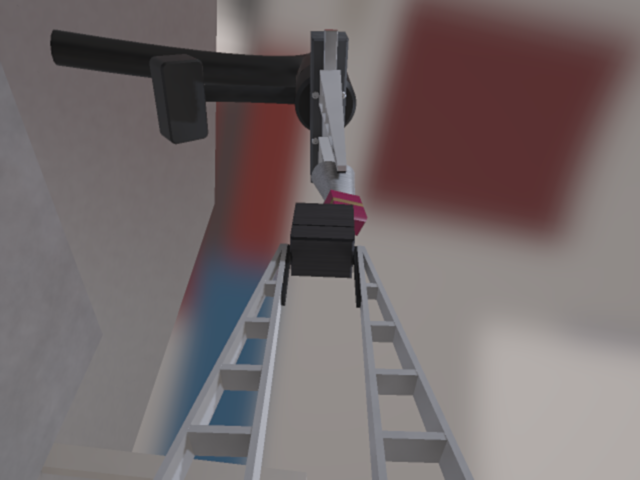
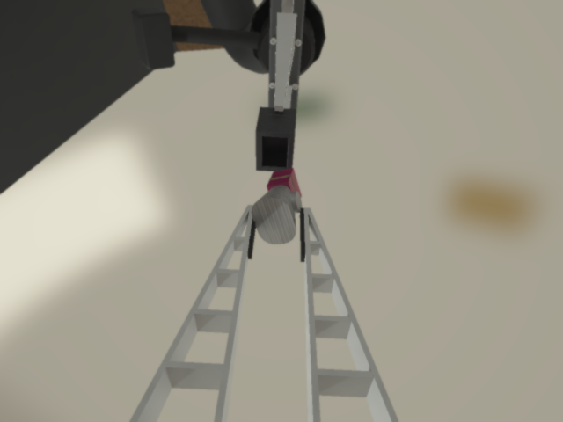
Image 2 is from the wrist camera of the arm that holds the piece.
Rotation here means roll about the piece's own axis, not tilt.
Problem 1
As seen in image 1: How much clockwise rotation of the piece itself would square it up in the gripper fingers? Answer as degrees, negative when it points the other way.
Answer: -19

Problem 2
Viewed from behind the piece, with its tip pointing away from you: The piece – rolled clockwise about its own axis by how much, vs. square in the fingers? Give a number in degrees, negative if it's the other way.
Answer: -19

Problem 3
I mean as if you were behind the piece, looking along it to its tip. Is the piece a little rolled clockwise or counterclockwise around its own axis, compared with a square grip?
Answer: Counterclockwise
